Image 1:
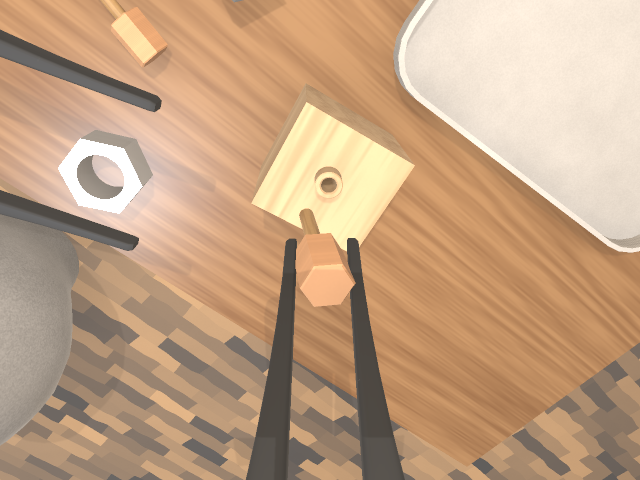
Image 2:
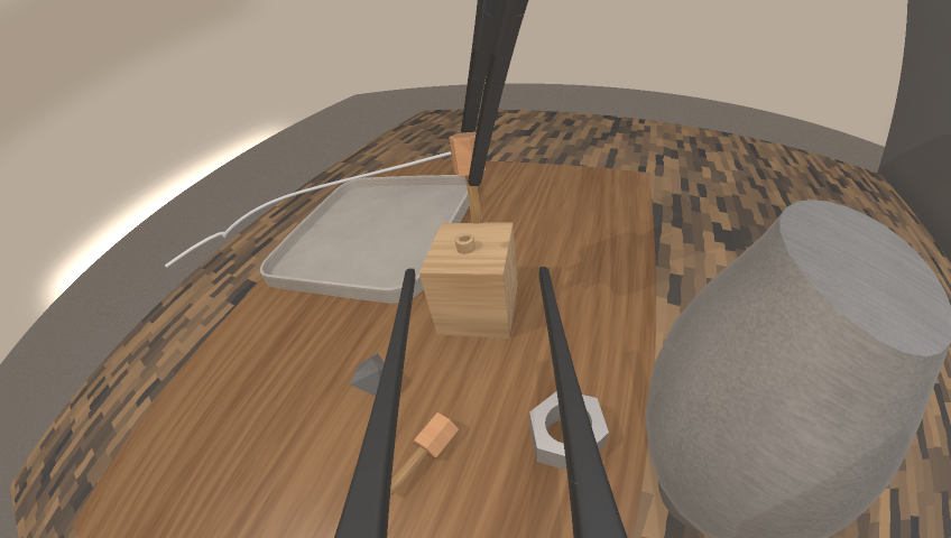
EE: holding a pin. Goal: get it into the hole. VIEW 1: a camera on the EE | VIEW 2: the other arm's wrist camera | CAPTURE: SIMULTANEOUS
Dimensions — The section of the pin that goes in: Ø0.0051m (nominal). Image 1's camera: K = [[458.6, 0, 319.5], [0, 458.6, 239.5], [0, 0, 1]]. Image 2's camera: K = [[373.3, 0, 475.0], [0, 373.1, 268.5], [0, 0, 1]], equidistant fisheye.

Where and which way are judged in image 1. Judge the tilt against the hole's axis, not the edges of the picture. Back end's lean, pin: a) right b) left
a

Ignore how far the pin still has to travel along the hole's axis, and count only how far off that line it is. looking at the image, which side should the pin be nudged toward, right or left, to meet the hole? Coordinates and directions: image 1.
right

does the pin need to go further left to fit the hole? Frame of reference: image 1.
no

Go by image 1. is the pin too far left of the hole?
yes

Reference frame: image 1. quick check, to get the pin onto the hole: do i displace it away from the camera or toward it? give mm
toward the camera, 5.3 mm

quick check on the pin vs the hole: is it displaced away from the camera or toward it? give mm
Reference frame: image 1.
away from the camera, 5.3 mm

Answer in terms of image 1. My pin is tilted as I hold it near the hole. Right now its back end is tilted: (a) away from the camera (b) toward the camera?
a

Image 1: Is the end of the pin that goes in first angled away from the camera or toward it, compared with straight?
toward

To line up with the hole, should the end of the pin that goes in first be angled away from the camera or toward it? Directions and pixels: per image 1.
away
